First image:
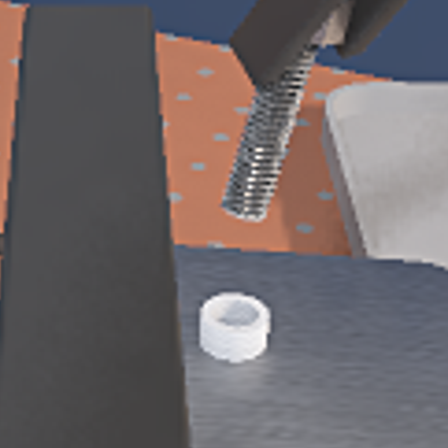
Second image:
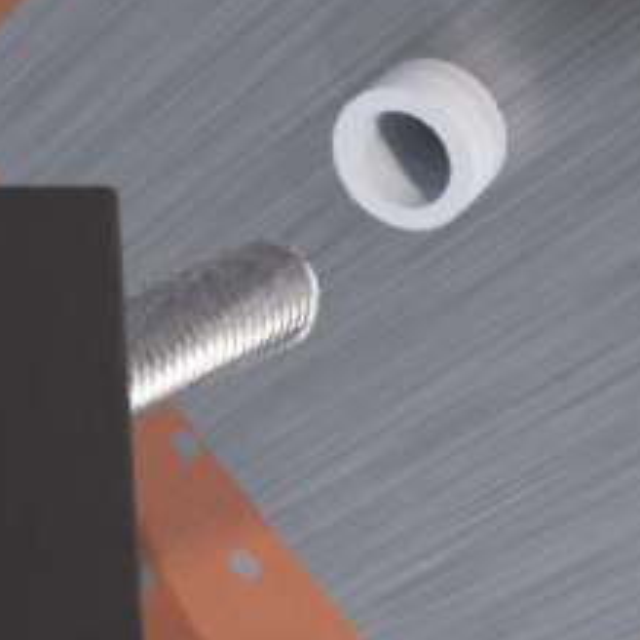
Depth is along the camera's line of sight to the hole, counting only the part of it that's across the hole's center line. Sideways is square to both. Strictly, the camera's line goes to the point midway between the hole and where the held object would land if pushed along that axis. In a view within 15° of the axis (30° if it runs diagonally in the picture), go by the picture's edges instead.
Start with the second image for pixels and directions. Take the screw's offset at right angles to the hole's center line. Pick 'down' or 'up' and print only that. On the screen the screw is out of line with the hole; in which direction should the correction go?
up
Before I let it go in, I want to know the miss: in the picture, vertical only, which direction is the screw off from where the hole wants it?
Down
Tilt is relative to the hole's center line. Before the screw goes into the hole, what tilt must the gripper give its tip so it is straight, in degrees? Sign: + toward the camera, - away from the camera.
+13°
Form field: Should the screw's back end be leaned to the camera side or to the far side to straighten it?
The back end should be leaned 13° to the far side.
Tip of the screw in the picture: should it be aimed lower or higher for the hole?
higher
